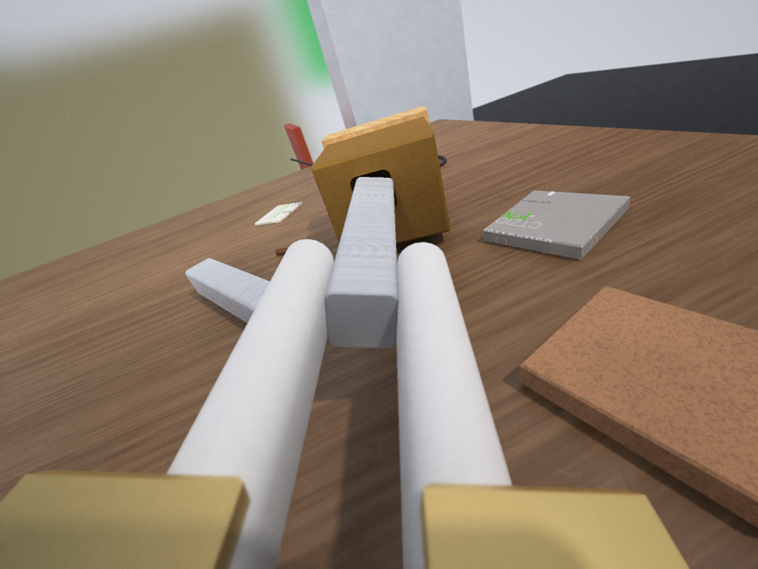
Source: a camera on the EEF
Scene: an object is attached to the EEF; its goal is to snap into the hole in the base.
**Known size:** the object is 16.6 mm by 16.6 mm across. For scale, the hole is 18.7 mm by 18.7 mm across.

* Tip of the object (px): (374, 195)
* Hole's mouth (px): (373, 193)
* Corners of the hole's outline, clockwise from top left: (347, 178), (388, 167), (398, 207), (360, 217)
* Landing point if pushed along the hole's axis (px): (374, 195)
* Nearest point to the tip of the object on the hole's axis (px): (373, 193)
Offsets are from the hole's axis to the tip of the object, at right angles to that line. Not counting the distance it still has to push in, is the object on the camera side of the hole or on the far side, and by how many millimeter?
On the far side, 0.8 mm.
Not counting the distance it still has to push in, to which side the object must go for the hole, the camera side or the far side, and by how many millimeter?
To the camera side, 0.8 mm.
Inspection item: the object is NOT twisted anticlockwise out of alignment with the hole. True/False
True
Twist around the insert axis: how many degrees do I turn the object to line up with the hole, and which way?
16.5°, counterclockwise
